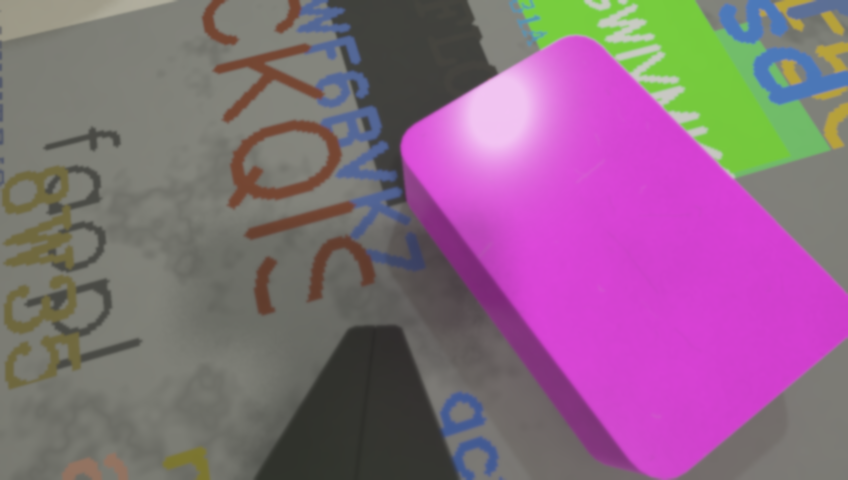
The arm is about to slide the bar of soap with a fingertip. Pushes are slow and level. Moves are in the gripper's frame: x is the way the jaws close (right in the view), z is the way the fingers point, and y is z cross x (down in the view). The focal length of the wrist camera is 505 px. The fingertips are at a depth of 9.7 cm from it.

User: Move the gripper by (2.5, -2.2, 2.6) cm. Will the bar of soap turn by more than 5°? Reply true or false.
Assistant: true

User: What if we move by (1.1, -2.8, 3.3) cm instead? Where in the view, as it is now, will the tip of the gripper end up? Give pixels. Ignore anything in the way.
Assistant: (426, 136)

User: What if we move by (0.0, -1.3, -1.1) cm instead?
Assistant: (365, 315)

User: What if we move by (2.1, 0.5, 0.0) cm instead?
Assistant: (485, 350)
